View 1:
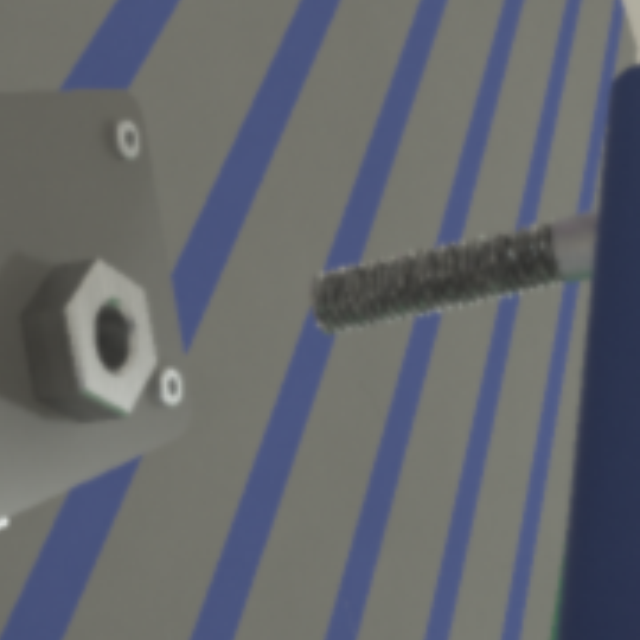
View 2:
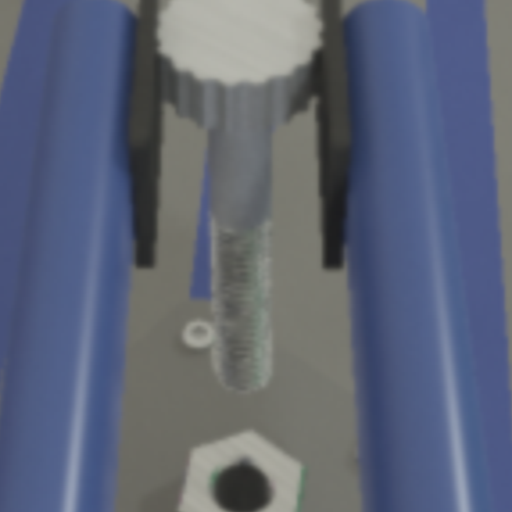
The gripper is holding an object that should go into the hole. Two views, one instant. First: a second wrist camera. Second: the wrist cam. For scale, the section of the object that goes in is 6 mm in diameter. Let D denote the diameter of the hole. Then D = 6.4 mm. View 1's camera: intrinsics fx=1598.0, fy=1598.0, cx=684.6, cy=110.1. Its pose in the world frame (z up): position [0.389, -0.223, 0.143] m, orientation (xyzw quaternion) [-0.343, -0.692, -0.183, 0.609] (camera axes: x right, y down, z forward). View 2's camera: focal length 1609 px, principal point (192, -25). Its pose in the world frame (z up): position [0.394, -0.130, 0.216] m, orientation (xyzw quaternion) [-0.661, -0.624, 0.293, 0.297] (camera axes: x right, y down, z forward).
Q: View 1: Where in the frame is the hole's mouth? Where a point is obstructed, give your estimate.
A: (116, 337)
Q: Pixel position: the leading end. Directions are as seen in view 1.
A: (322, 304)
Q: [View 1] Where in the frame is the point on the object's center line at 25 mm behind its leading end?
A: (586, 246)
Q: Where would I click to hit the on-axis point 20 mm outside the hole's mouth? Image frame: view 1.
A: (314, 306)
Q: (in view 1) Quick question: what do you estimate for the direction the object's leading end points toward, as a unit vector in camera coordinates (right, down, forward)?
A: [-0.96, 0.22, 0.14]
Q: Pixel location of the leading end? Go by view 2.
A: (243, 371)
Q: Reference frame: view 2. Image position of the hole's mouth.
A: (242, 485)
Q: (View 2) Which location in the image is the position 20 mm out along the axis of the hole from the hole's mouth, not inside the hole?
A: (243, 376)
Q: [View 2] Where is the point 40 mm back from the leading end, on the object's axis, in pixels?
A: (239, 64)
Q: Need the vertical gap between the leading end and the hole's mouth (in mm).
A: 21 mm
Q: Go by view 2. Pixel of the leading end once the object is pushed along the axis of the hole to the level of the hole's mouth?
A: (242, 484)
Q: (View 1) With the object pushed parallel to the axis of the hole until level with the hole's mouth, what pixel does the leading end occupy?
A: (117, 335)
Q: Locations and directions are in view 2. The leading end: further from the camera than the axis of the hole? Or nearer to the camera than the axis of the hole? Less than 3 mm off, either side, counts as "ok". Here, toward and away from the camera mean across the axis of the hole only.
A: ok
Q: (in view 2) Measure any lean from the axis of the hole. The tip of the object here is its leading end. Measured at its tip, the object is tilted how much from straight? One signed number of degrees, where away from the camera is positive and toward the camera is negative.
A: -4°
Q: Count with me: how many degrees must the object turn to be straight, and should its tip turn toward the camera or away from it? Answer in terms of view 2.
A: 4 degrees, away from the camera.
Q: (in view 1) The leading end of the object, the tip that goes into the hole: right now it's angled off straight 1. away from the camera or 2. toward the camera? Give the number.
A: 2
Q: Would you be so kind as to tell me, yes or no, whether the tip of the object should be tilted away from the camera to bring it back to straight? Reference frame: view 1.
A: Yes
